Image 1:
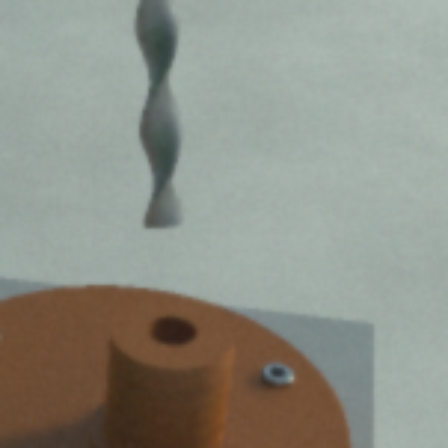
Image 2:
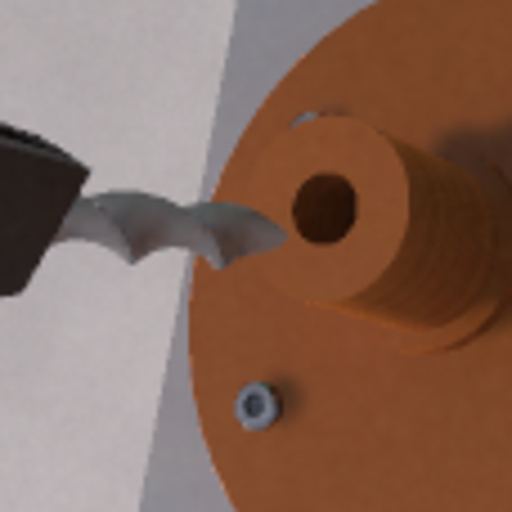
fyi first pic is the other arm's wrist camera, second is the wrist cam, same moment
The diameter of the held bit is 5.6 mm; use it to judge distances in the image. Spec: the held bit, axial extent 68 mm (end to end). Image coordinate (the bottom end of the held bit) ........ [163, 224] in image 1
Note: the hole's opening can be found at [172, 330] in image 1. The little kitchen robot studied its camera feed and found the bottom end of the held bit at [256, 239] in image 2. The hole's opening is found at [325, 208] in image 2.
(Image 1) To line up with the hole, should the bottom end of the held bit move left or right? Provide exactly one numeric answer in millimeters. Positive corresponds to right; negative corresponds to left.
2.4
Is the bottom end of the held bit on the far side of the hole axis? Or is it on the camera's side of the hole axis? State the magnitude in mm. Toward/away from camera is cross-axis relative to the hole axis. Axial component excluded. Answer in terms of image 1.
far side, 5.1 mm
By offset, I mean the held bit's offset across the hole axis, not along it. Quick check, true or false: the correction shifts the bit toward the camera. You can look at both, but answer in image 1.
True
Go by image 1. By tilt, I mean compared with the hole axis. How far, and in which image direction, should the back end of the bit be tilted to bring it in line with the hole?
6° to the right
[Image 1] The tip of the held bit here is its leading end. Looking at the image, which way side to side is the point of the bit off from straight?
Right
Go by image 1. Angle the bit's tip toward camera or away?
away
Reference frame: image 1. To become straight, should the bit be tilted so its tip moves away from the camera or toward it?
It should be tilted so its tip moves away from the camera.
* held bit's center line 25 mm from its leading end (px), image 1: [157, 43]
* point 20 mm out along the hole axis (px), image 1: [183, 205]
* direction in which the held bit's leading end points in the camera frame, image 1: [0.09, 0.89, 0.45]
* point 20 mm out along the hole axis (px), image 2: [198, 161]
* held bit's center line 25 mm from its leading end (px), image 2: [96, 225]
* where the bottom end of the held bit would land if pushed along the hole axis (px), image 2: [340, 267]
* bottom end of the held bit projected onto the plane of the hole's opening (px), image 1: [157, 307]
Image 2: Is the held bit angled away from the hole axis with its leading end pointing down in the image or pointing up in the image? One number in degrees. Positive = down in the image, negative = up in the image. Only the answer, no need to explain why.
-6
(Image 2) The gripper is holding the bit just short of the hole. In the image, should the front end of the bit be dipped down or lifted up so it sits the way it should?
down
